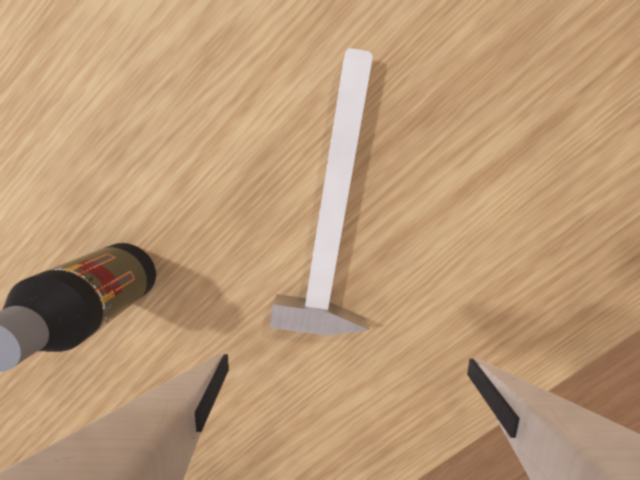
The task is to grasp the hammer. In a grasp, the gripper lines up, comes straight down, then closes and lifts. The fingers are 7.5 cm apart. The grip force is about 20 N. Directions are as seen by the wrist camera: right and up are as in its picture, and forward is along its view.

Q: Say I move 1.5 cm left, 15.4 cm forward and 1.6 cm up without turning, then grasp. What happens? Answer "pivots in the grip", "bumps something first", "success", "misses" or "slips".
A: success

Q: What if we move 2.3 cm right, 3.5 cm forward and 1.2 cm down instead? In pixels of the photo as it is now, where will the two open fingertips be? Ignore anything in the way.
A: (306, 357) and (482, 361)

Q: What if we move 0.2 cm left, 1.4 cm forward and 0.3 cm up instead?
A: (234, 337) and (444, 341)

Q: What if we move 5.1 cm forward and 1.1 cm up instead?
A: (259, 296) and (417, 299)

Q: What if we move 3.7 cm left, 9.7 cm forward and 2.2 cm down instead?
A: (213, 337) and (334, 339)

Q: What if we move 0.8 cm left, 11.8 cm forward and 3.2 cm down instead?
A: (267, 341) and (376, 343)
